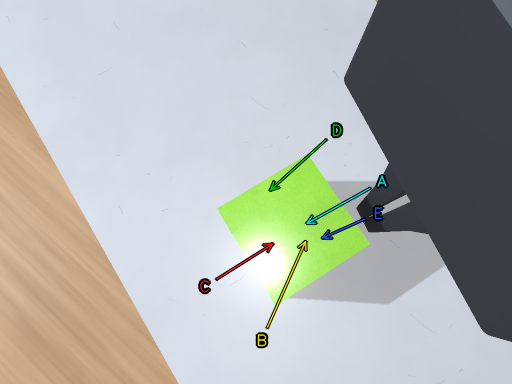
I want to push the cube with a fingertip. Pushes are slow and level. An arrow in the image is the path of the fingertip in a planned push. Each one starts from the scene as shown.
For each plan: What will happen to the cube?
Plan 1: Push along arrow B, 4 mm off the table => It slides, and turns counterclockwise by about 30° (seen from above).
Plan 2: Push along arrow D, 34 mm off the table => It slides, and turns counterclockwise by about 25° (seen from above).
